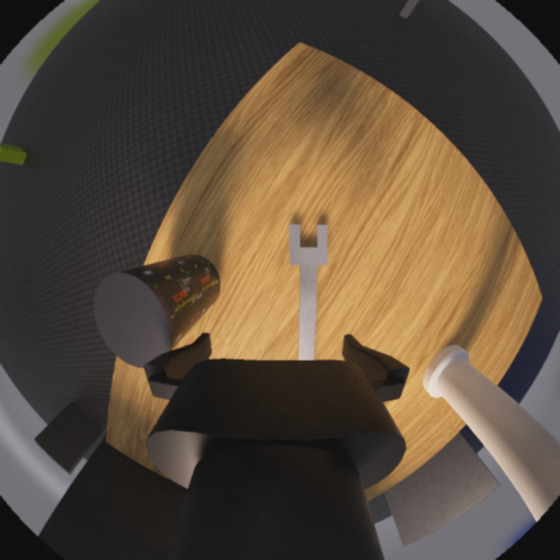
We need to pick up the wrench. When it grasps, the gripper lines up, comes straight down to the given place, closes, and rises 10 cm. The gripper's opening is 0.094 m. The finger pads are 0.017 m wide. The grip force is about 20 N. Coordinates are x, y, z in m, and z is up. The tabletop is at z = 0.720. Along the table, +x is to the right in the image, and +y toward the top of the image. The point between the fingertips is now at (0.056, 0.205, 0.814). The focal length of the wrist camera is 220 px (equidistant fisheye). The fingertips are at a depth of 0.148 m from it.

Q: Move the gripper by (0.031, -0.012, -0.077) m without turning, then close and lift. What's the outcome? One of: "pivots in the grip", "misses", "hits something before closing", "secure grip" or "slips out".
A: misses

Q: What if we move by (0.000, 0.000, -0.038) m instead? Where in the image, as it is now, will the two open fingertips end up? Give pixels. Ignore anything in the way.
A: (223, 323) and (331, 325)

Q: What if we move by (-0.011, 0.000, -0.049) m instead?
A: (214, 318) and (316, 320)

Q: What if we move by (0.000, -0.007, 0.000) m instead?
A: (212, 351) and (341, 353)

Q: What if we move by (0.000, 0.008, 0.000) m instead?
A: (209, 333) and (343, 335)
